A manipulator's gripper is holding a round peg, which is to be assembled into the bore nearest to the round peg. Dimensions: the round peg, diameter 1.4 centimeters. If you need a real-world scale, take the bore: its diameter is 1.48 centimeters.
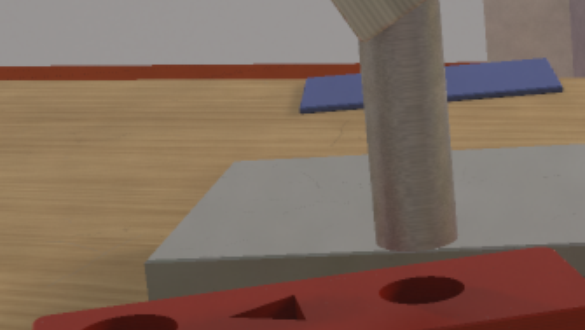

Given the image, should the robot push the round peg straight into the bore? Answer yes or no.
Yes. It's lined up and straight, so slide it straight in.
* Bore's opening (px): [421, 289]
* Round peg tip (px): [416, 239]
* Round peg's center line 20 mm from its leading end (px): [407, 124]
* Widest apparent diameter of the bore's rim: 86 px
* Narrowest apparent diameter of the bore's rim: 27 px
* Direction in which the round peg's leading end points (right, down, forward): [0.09, 0.98, 0.20]
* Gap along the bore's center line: 9.1 mm
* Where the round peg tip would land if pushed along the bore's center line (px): [421, 289]
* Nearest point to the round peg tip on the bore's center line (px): [417, 239]
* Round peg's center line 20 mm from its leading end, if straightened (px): [407, 124]
